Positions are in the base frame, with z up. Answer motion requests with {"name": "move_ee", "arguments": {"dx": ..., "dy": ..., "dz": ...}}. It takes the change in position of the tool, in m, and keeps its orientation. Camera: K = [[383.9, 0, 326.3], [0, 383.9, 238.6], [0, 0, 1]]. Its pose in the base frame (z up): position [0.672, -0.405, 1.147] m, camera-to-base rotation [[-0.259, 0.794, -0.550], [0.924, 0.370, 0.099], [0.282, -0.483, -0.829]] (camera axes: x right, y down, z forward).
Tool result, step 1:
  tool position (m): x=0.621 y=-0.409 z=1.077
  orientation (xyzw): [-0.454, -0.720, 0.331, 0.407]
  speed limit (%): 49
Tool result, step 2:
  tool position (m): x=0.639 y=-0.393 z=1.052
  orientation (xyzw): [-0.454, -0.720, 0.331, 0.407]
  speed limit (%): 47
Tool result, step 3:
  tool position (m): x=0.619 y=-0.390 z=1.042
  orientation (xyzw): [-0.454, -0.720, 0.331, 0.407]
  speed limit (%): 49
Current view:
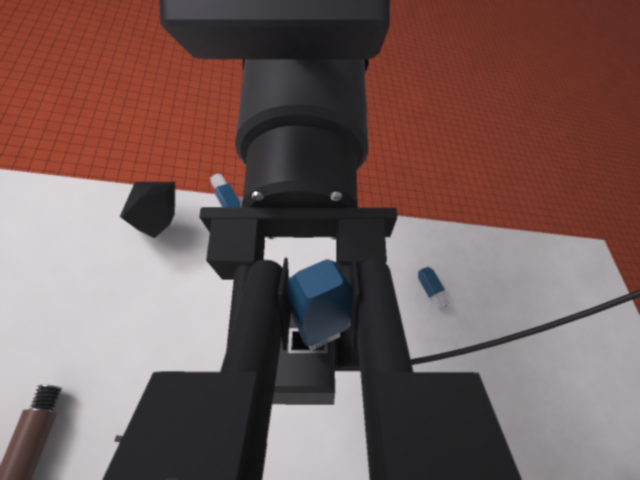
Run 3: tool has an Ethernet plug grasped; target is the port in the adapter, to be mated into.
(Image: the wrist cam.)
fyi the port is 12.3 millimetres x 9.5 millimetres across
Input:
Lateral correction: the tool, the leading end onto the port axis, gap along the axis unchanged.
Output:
{"name": "move_ee", "arguments": {"dx": 0.002, "dy": -0.004, "dz": -0.001}}
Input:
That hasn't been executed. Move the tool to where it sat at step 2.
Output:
{"name": "move_ee", "arguments": {"dx": 0.020, "dy": -0.003, "dz": 0.010}}
